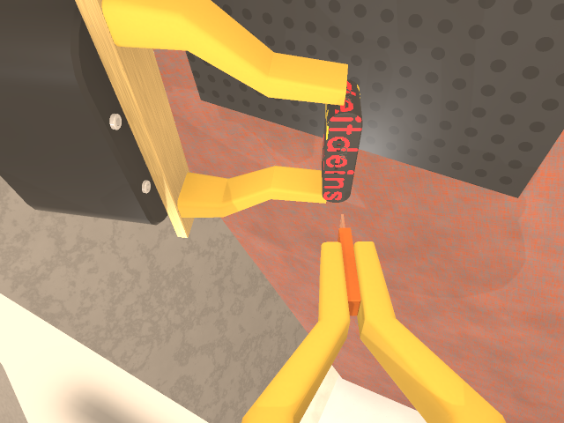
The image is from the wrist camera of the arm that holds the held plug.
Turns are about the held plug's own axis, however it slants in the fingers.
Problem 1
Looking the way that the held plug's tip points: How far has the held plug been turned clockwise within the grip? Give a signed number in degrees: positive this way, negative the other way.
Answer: 0
